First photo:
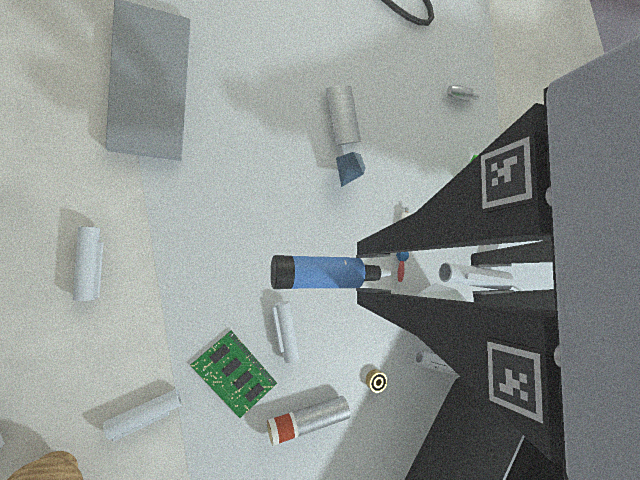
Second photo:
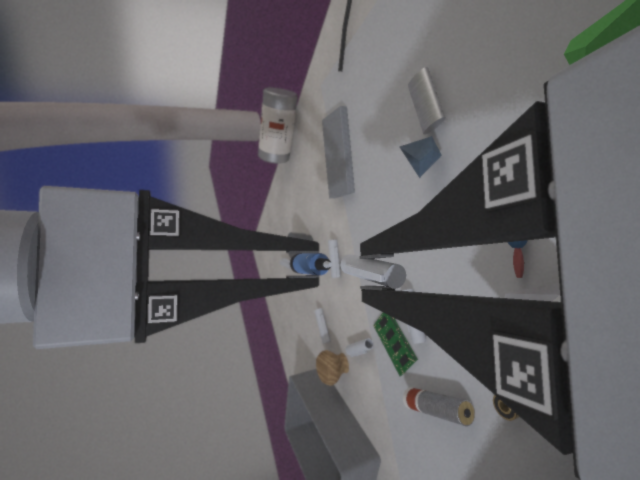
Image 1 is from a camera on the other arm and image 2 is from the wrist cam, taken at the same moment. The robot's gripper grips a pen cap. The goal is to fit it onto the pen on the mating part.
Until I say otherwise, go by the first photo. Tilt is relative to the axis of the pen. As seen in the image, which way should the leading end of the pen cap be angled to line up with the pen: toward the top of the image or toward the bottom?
bottom
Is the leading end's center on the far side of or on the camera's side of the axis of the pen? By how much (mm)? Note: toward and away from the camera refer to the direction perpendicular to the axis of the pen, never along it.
camera's side, 3.7 mm
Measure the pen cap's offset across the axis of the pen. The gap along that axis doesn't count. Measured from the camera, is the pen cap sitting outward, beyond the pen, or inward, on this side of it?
Inward
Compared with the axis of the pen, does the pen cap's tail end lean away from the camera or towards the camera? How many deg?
away, 1.1°
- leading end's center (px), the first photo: [444, 272]
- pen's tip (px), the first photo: [389, 273]
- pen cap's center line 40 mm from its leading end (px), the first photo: [497, 280]
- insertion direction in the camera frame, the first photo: [-0.95, -0.04, -0.31]
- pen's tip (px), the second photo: [330, 264]
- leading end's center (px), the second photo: [349, 264]
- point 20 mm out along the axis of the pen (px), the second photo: [343, 265]
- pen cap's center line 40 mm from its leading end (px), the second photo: [388, 274]
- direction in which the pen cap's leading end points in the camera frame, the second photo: [-0.40, -0.06, 0.91]
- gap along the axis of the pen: 34.3 mm
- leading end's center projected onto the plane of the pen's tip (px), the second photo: [326, 263]
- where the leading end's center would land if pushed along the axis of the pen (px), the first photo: [393, 271]
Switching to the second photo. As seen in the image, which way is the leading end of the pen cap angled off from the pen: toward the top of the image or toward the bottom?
top
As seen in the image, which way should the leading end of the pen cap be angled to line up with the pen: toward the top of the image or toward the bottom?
bottom
